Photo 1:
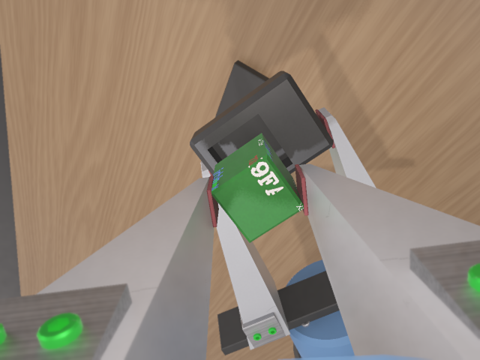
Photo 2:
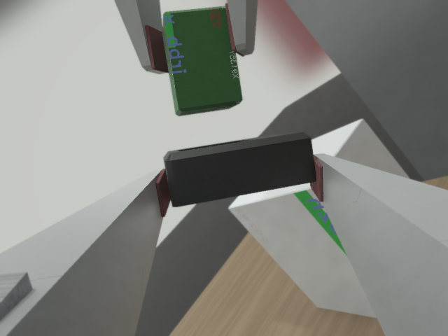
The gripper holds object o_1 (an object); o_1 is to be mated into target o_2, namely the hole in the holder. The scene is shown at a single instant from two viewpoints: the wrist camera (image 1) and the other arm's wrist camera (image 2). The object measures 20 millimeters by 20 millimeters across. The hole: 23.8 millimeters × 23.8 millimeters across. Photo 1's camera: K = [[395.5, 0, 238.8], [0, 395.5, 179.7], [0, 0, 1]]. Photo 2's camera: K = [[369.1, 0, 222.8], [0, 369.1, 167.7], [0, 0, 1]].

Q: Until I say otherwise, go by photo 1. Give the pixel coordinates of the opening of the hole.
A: (250, 156)
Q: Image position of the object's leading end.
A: (254, 170)
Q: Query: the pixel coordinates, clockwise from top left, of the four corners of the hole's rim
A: (207, 149), (258, 113), (293, 163), (242, 196)
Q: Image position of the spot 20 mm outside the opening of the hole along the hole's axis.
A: (252, 172)
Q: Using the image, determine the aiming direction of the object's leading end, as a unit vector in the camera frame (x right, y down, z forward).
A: [0.00, -0.32, 0.95]
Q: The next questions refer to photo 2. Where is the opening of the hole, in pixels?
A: (212, 145)
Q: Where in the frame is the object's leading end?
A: (207, 110)
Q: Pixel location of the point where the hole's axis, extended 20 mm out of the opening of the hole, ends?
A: (203, 86)
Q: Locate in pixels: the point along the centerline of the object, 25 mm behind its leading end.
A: (195, 33)
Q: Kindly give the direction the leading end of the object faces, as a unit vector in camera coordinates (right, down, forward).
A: [0.15, 0.98, 0.09]
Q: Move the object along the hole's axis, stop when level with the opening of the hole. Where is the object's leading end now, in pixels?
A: (212, 145)
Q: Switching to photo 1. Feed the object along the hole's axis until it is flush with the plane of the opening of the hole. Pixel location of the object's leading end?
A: (252, 161)
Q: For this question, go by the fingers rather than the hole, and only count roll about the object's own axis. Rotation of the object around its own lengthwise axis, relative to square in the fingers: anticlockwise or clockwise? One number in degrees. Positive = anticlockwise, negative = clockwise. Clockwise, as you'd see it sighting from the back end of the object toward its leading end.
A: 27.5
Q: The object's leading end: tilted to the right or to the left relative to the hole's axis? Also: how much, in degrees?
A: 0.0°
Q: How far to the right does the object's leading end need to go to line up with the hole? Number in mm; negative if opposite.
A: -1
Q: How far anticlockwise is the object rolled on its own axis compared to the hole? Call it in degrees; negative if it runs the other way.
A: 0.0
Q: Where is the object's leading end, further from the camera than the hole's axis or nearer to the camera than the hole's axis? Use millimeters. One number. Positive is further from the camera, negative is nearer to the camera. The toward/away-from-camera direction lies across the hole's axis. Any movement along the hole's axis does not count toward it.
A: 2
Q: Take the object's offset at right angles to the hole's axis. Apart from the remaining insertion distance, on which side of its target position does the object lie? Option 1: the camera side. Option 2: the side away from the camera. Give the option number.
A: 2
